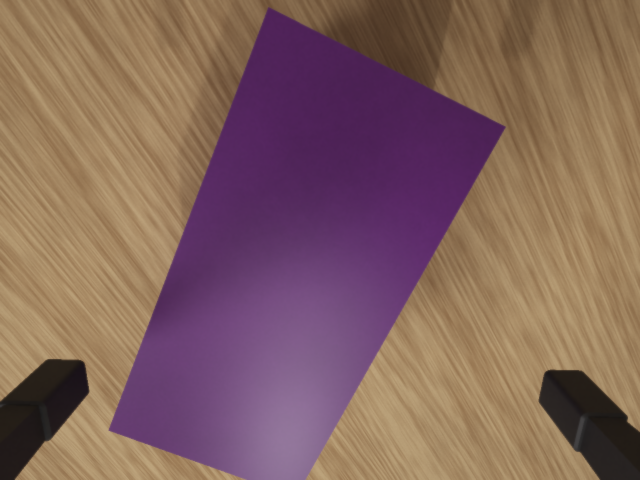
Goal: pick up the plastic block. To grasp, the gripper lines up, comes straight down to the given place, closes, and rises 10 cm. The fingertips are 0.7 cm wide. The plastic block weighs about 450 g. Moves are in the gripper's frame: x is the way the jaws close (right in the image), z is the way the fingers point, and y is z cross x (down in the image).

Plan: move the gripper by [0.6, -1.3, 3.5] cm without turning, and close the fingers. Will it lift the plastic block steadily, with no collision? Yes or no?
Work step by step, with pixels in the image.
Open fingertips: [164, 272] and [511, 280]
Their height above the table: 5.1 cm
Way in: clear.
The fingers overlap it by 2.2 cm from their tips.
Width at the pads: 6.2 cm
Once gripped, the pads press on it about 20° from head-on.
Weight: about 450 g
Center of mass: [293, 250], 0.3 cm horizontally from the middle of where it's gripped
The pads can hold that.
Answer: Yes

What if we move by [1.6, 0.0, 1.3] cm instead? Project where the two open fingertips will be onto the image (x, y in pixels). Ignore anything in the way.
[176, 349] and [578, 357]

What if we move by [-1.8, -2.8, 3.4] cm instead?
[74, 223] and [436, 231]

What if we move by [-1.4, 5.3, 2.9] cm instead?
[113, 460] and [428, 467]

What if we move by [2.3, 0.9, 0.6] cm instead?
[195, 395] and [611, 404]
